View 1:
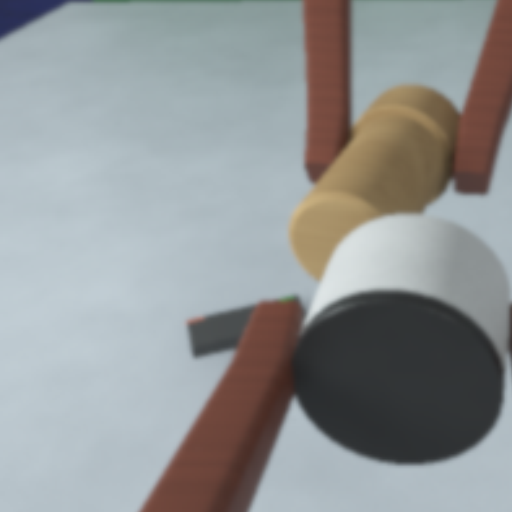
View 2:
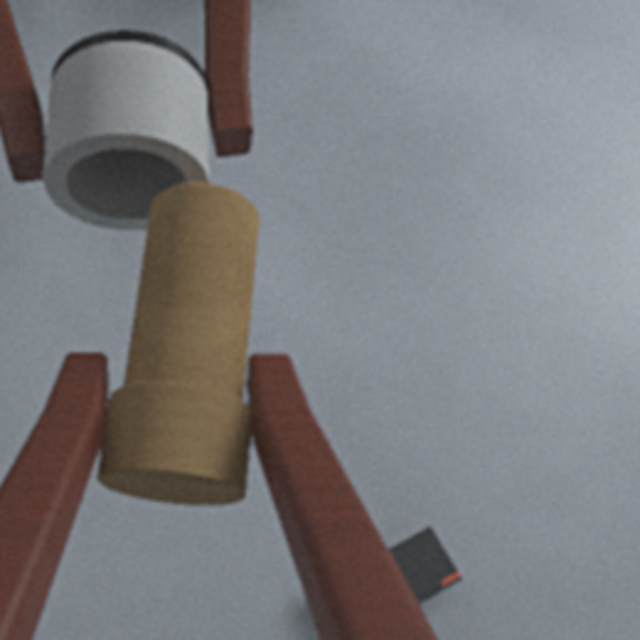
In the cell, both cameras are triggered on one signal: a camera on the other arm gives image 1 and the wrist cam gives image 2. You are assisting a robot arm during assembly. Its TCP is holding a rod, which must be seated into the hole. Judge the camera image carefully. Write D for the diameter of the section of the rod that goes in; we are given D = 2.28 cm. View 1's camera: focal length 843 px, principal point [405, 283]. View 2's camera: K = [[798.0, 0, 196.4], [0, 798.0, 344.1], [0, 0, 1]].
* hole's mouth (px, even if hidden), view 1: [417, 295]
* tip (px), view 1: [339, 246]
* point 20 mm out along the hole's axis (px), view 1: [430, 240]
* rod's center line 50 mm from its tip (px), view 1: [406, 148]
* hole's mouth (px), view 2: [126, 186]
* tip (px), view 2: [205, 210]
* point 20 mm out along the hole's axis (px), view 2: [124, 267]
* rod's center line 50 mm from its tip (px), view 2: [176, 442]
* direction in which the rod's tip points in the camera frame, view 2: [0.11, -0.92, 0.37]
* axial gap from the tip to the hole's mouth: 9 mm
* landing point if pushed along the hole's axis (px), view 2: [204, 175]
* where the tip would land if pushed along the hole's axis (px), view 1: [329, 270]

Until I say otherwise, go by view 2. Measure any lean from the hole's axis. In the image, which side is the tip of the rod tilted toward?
Right

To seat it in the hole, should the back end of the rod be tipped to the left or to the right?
right

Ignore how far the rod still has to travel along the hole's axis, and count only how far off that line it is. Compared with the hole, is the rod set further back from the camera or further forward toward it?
Further forward

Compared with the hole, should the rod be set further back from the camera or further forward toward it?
Further back

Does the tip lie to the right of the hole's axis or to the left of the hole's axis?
right

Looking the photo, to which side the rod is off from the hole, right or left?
Right

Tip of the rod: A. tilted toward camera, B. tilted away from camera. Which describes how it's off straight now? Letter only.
A

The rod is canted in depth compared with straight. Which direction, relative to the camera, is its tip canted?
Toward the camera

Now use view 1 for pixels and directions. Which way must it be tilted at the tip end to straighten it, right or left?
right

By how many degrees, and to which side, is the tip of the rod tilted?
7° to the left

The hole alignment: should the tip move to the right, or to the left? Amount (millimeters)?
right, 17 mm

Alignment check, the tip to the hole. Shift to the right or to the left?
right
